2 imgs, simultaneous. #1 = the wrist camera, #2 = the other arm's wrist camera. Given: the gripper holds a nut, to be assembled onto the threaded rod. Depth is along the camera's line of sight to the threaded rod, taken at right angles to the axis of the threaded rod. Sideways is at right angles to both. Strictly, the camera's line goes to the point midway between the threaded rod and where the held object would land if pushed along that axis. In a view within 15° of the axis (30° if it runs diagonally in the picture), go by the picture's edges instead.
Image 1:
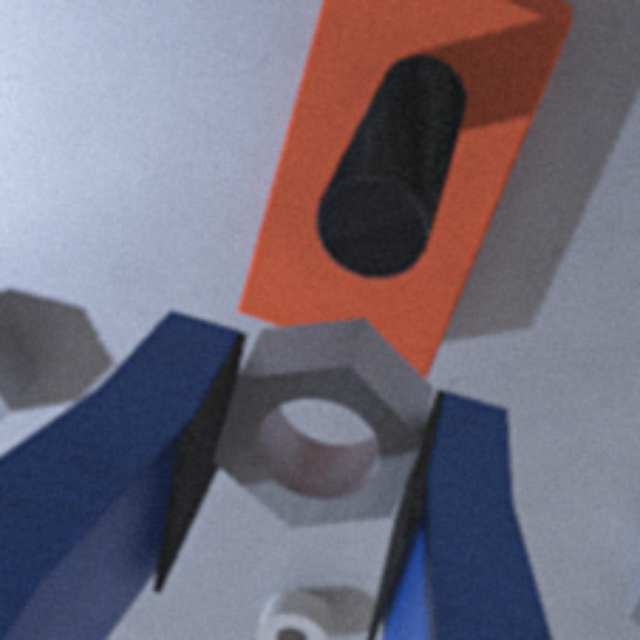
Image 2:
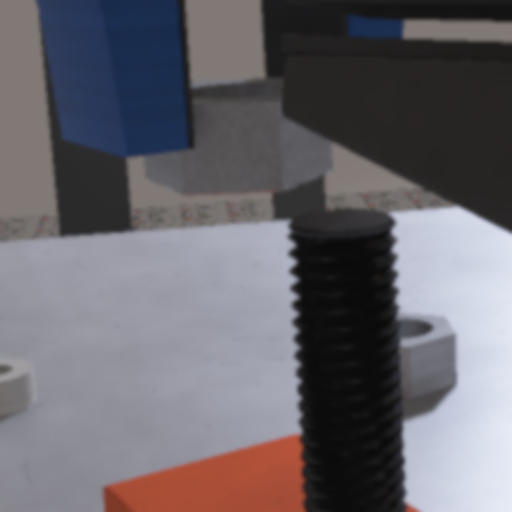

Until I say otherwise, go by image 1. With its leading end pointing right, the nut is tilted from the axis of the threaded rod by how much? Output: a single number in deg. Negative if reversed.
-1
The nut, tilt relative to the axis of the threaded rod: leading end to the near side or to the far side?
Far side
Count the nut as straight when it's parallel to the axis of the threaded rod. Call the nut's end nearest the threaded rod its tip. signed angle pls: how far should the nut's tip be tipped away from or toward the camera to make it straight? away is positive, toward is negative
-2°
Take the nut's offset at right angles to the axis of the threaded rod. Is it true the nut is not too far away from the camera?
No
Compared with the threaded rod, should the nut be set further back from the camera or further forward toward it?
Further forward
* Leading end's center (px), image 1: (335, 398)
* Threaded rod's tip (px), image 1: (371, 230)
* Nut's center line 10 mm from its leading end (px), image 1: (322, 436)
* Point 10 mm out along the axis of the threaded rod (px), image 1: (358, 263)
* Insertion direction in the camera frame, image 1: [0.00, -0.57, 0.82]
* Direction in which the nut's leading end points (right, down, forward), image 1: [-0.02, -0.56, 0.83]
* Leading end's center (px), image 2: (239, 175)
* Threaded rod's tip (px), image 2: (341, 219)
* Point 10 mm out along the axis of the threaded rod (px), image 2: (338, 149)
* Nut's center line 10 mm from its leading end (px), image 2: (235, 113)
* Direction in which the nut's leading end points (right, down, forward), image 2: [0.03, 0.97, 0.24]
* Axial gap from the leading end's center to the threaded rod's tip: 3.1 mm
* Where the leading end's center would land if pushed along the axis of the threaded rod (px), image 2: (240, 194)
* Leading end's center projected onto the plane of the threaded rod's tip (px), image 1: (339, 386)
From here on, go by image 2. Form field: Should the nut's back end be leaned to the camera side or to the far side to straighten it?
The back end should be leaned 2° to the far side.
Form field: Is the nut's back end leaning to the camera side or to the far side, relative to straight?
The back end leans 2° to the camera side.
